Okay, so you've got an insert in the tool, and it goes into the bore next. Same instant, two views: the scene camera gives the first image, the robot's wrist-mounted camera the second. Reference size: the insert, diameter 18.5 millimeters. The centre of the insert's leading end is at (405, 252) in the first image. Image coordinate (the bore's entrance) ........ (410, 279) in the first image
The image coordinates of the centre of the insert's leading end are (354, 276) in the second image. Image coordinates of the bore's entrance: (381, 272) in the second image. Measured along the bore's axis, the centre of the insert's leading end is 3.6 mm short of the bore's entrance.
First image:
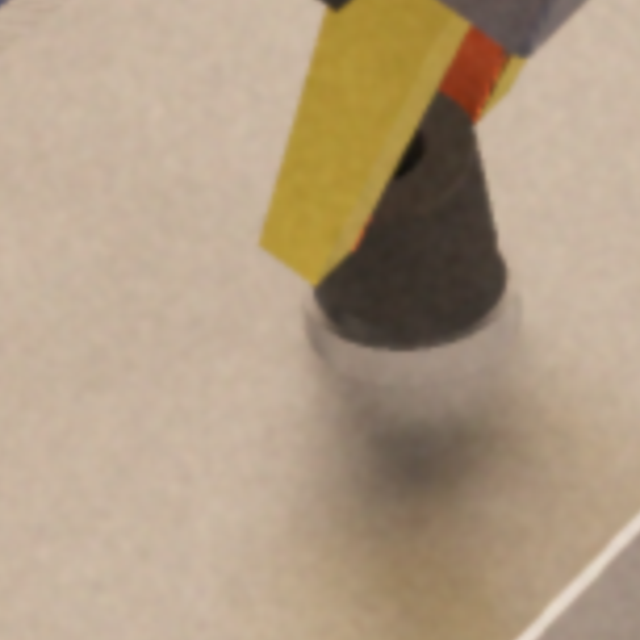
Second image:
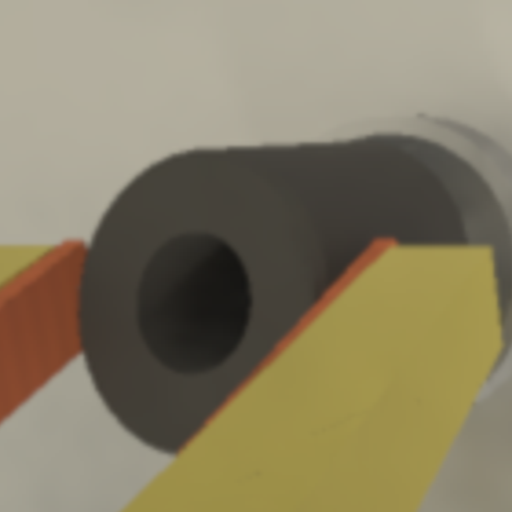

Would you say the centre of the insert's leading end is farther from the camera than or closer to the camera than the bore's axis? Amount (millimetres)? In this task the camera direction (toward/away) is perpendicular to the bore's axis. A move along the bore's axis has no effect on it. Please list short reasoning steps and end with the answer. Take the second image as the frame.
The second image: leading end at (354, 276), bore at (381, 272)
The first image: leading end at (405, 252), bore at (410, 279)
Let g be the gap along the axis, d the offset away from the second image's camera, and s the offset downward in the second image
s ≈ -0.1 mm
In the second image it looks 1.8 mm out along the axis: 0.41 g + 0.91 d = 1.8
In the first image it looks 2.7 mm out along the axis: 0.77 g - 0.57 d - 0.28 s = 2.7
Solving: g = 3.7 mm, d = 0.3 mm
=> 0.3 mm farther
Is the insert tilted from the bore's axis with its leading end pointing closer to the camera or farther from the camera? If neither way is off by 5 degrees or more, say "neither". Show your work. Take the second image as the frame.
If it were straight, the insert would be seen about 25° from end-on
It's seen about 37° from end-on
Its back end leans 37 - 25 = 12° farther from the camera, so its leading end points closer to the camera
=> Closer
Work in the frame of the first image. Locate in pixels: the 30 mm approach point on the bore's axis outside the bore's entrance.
(390, 35)
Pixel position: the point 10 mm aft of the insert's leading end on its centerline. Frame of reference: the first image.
(390, 186)
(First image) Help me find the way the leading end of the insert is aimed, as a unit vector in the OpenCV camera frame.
[0.14, 0.68, 0.73]
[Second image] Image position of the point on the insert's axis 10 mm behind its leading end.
(255, 292)
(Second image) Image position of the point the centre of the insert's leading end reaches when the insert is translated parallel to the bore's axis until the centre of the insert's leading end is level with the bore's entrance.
(377, 272)
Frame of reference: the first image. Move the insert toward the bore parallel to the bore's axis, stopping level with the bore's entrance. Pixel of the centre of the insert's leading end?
(408, 280)
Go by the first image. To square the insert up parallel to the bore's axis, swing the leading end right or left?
Left
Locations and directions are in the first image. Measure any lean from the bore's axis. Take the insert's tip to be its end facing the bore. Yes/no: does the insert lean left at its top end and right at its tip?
yes
